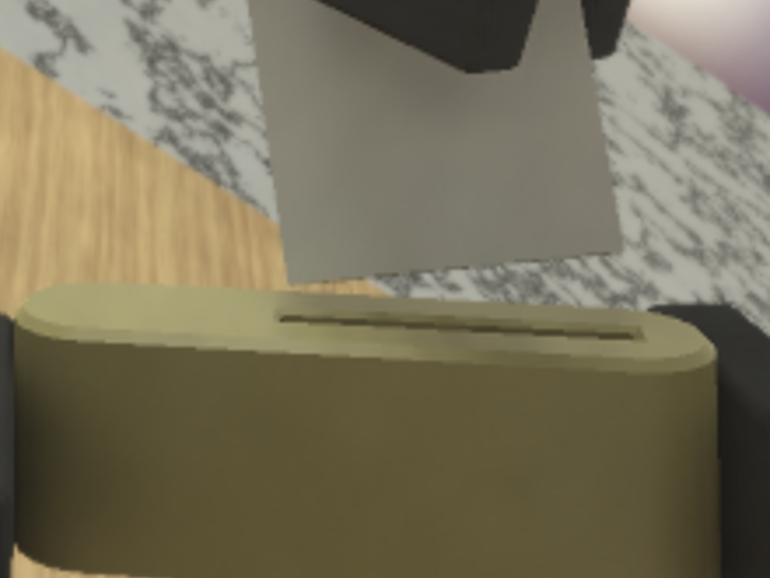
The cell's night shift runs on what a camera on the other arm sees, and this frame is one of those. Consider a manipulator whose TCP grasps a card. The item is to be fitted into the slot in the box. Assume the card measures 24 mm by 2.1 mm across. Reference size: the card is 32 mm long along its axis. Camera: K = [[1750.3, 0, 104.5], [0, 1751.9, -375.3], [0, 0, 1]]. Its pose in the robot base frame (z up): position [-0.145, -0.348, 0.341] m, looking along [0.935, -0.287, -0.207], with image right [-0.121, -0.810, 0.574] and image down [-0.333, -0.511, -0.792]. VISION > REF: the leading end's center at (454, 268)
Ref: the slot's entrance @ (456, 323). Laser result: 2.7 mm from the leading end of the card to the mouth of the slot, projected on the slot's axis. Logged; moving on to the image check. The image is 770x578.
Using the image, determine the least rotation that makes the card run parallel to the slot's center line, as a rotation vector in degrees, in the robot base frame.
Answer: [6, -8, 2]

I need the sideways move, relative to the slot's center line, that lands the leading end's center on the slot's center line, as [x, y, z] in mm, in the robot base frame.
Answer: [-3.4, 1.8, 0.7]

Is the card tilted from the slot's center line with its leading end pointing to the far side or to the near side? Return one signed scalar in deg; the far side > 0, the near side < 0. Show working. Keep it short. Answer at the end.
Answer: If it were straight, the card would be seen about 75° from end-on
It's seen about 80° from end-on
Its tail end leans 80 - 75 = 5° to the far side, so its leading end points to the near side
So: -5

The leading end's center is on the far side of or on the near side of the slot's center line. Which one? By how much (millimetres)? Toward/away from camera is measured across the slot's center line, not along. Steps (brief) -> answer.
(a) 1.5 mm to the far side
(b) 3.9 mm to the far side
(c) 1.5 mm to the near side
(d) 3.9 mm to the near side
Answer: Leading end at (454, 268), slot at (456, 323)
Gap along the axis ≈ 2.7 mm
Pushed straight in, it lands at (454, 306)
Its miss has a component of 16.8 px to the far side
Scale that way ≈ 4.31 px/mm
Offset = 16.8 / 4.31 = 3.9 mm
So: b

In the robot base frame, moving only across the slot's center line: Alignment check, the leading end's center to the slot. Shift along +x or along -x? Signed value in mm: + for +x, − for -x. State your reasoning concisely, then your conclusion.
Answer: Move right ≈ 0.1 mm, along [-0.29, -0.73, 0.61]
Move to the far side ≈ -3.9 mm, along [0.86, -0.48, -0.16]
x: 0.1 × -0.29 + -3.9 × 0.86 = -3.4 mm
So: -3.4

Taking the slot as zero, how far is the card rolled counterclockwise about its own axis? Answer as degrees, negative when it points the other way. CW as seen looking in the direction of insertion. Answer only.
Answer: -2

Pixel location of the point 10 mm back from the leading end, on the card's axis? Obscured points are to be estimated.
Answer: (431, 125)

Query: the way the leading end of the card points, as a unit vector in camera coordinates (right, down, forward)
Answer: [0.13, 0.97, -0.20]

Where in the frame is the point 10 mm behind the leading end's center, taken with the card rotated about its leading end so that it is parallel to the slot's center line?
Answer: (452, 126)
